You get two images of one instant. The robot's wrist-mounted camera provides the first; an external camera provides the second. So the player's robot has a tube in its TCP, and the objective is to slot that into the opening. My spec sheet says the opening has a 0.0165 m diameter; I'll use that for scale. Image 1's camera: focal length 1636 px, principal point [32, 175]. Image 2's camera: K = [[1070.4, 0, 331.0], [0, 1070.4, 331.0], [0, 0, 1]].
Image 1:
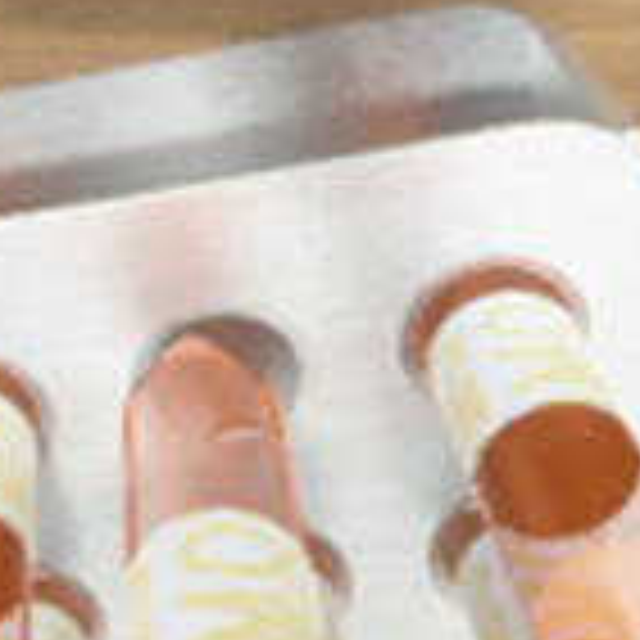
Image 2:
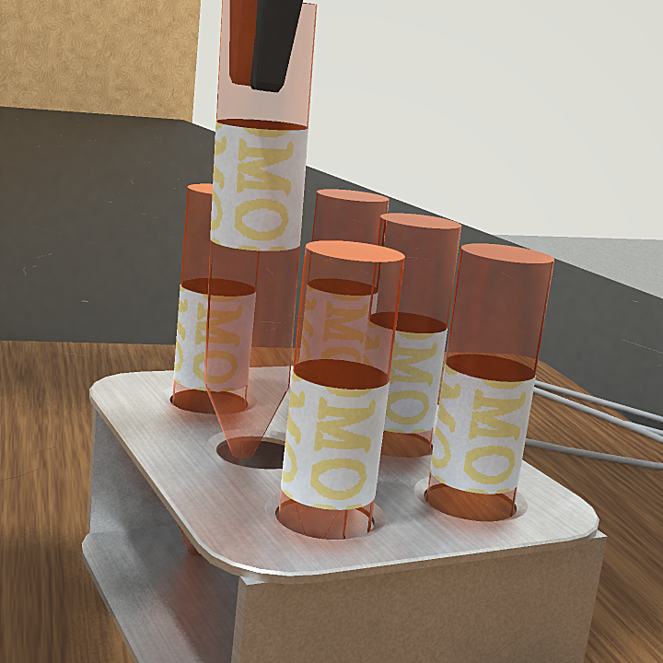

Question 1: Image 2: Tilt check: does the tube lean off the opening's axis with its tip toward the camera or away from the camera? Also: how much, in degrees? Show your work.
If it were straight, the tube would be seen about 68° from end-on
It's seen about 67° from end-on
Its back end leans 68 - 67 = 1° toward the camera, so its tip points away from the camera
Answer: away, 1°
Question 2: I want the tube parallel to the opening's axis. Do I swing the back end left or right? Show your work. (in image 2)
Tip at [242, 454]
50 mm back along its center line: [258, 183]
If it were straight, that would be at [267, 183]
The difference has a component of 8.1 px left
At about 5.86 px/mm, that's 8.1 / 5.86 = 1.4 mm
Its back end leans asin(1.4 / 50) = 2° that way, so its tip points right
Answer: right
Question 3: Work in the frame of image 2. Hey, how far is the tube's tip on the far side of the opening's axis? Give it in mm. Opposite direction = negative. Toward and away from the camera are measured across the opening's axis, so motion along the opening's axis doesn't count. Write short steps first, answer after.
Image 2: tip at [242, 454], opening at [260, 447]
Image 1: tip at [191, 352], opening at [225, 384]
Let g be the gap along the axis, d the offset away from image 2's camera, and s the offset to the right in image 2
s ≈ -3.2 mm
In image 2 it looks -1.5 mm out along the axis: 0.93 g + 0.37 d = -1.5
In image 1 it looks -3.0 mm across the axis (right is positive): 0.92 d - 0.39 s = -3.0
Solving: g = 0.2 mm, d = -4.6 mm
Answer: -4.6
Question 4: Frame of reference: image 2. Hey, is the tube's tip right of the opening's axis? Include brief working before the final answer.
Tip at [242, 454], opening at [260, 447]
Gap along the axis ≈ 0.2 mm
Pushed straight in, it lands at [242, 455]
Its miss has a component of 17.2 px left
Scale that way ≈ 5.39 px/mm
Offset = 17.2 / 5.39 = 3.2 mm
Answer: no
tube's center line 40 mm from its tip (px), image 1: [219, 587]
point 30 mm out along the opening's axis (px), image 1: [256, 561]
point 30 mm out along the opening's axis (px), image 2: [275, 293]
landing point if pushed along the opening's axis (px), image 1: [190, 351]
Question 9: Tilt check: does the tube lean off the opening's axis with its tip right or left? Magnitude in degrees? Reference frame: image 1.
right, 1°
